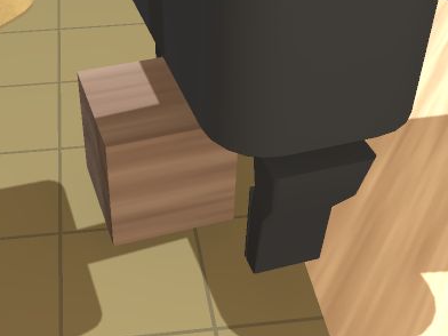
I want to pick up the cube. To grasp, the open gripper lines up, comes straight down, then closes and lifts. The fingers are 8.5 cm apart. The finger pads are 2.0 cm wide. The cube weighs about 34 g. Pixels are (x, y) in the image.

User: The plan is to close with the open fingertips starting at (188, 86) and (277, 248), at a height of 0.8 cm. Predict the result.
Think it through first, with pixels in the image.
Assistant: Way in: clear.
The fingers overlap it by 3.1 cm from their tips.
Width at the pads: 3.7 cm
Once gripped, the pads press on it head-on.
Weight: about 34 g
Center of mass: (155, 145), 1.9 cm horizontally from the middle of where it's gripped
The pads can hold that.
Answer: It's held firmly, and lifts cleanly.
